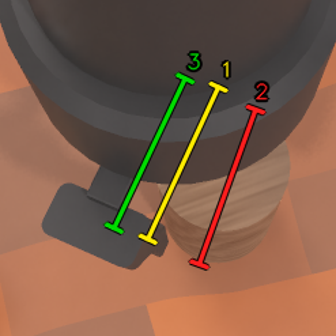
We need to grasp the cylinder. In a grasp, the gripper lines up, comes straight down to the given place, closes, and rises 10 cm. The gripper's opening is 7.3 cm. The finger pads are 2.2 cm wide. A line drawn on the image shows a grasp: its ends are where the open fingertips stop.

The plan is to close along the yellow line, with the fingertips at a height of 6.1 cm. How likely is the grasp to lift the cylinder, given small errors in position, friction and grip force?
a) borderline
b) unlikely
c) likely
c
